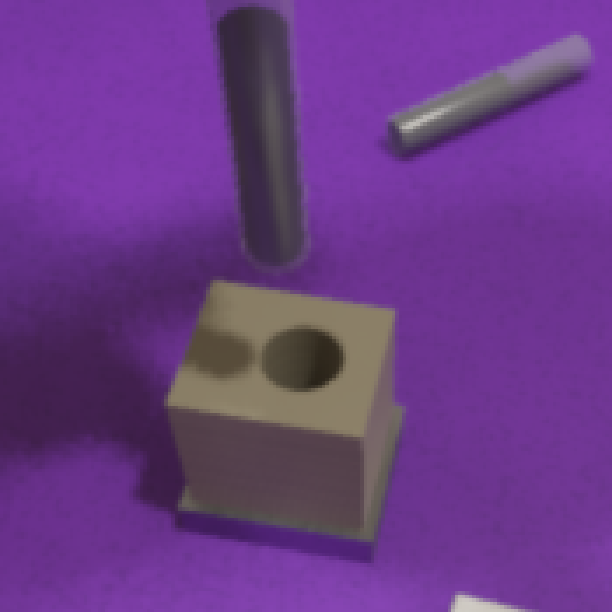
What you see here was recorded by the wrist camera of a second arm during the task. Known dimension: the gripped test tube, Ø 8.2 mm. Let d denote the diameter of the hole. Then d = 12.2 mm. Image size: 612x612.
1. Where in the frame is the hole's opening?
(301, 356)

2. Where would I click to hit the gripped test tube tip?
(276, 251)

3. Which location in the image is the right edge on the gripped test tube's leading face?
(306, 250)

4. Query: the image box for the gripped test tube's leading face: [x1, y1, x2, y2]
[246, 230, 306, 273]

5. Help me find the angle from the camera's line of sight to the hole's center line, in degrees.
41

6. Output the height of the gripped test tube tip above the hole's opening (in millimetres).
24.2

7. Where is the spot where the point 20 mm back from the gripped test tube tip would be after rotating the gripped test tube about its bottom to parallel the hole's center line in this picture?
(261, 108)

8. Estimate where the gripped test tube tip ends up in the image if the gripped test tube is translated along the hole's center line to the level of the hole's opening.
(290, 380)

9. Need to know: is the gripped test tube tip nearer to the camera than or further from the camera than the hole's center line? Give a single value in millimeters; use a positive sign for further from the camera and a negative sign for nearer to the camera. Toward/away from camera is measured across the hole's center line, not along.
-4.3

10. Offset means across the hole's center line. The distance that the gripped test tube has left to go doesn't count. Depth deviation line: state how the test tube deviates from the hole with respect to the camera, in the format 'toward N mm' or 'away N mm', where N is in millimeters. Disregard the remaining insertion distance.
toward 4.3 mm

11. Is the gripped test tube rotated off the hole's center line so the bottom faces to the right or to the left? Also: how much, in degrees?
0°

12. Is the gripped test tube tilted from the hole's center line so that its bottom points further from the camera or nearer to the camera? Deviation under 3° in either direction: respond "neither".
neither

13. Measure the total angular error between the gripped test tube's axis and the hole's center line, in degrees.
0
